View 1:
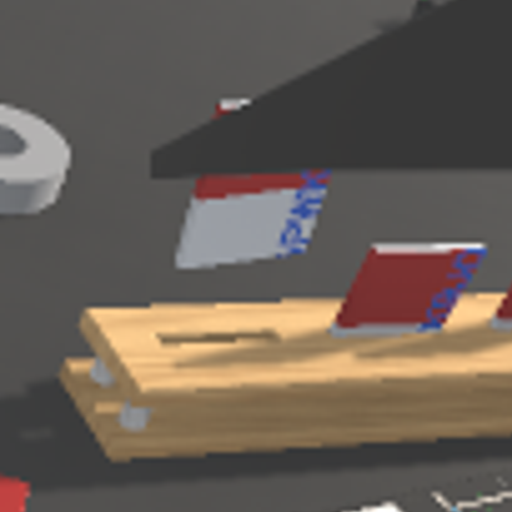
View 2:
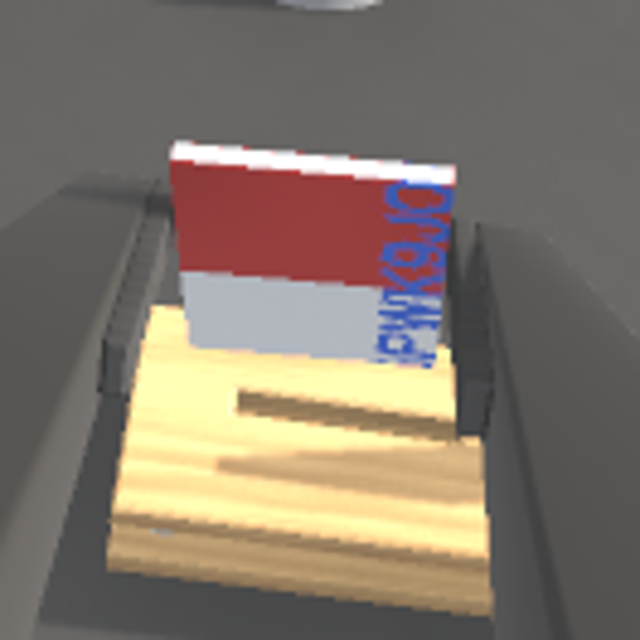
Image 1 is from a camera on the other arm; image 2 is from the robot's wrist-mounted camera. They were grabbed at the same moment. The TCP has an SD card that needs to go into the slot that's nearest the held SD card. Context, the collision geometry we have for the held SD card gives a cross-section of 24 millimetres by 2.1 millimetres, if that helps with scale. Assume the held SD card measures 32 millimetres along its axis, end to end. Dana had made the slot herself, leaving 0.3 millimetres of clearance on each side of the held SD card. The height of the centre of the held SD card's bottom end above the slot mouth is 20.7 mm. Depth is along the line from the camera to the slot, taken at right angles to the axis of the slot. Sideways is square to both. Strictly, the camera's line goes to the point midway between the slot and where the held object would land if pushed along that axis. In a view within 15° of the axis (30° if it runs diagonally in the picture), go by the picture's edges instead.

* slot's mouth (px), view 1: [218, 336]
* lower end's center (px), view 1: [239, 258]
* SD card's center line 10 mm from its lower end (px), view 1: [254, 211]
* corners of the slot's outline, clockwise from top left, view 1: [156, 334], [271, 329], [278, 338], [163, 343]
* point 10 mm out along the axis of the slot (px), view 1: [237, 293]
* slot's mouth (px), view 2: [349, 415]
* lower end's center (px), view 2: [313, 349]
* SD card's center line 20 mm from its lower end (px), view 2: [313, 239]
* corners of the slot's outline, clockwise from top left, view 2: [236, 388], [462, 419], [460, 442], [233, 410]
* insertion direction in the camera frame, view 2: [-0.21, 0.50, 0.84]
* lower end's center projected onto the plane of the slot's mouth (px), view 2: [289, 438]
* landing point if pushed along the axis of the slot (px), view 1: [198, 349]

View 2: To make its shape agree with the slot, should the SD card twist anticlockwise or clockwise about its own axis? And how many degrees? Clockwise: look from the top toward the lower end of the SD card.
0 degrees

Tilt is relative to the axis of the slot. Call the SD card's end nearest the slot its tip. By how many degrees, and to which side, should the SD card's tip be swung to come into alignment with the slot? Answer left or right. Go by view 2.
7 degrees, left

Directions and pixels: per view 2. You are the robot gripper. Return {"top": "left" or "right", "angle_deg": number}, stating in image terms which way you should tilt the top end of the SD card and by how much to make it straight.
{"top": "right", "angle_deg": 7}

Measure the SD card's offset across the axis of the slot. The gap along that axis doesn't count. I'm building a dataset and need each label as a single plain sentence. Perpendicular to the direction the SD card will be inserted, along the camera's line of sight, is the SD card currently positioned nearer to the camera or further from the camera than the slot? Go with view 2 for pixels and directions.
It is positioned nearer to the camera.

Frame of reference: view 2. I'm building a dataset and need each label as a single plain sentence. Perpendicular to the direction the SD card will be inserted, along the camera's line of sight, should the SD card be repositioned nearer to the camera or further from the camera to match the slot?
It should be repositioned further from the camera.

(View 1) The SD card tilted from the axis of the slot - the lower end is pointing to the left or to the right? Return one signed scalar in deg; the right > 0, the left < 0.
+6
